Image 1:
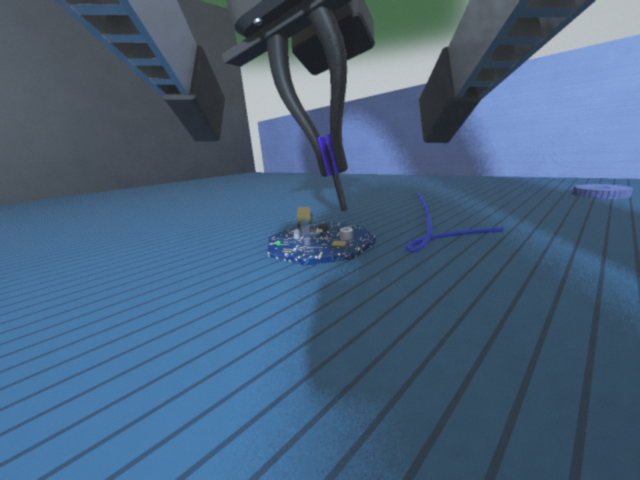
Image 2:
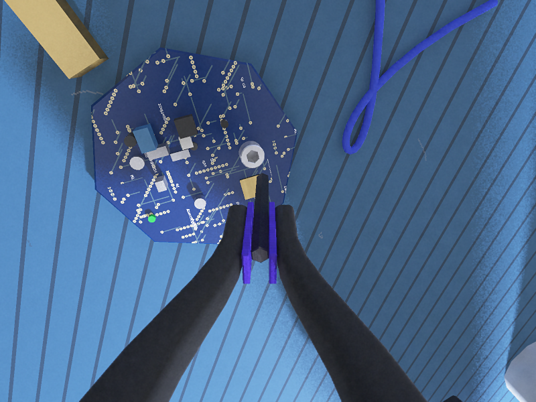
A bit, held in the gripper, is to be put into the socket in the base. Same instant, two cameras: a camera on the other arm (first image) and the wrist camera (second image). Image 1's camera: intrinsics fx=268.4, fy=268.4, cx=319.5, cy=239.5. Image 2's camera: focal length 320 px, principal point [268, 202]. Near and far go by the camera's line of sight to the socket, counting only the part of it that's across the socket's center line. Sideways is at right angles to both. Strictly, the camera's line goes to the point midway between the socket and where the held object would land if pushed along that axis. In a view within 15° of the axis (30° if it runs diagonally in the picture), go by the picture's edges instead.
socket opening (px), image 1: [346, 229]
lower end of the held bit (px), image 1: [344, 210]
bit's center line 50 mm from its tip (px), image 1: [327, 143]
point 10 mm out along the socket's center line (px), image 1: [345, 217]
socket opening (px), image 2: [252, 156]
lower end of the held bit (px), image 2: [262, 178]
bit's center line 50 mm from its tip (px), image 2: [259, 255]
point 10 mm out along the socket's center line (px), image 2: [256, 163]
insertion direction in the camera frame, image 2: [-0.20, -0.40, 0.89]
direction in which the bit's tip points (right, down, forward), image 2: [0.00, -0.46, 0.89]
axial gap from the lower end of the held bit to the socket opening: 16.1 mm
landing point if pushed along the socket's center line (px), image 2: [256, 166]
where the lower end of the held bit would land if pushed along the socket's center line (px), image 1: [345, 230]
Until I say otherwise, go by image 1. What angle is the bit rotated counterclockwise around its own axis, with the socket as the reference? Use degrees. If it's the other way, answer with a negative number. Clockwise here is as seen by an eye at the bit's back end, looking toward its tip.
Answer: -8
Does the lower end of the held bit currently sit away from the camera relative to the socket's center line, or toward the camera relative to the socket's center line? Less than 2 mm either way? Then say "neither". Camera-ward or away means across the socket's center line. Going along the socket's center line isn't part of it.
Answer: toward
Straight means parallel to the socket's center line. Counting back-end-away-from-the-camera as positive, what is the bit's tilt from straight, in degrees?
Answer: 2 degrees
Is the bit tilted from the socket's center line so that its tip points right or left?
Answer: right
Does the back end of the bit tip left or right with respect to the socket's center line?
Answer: left
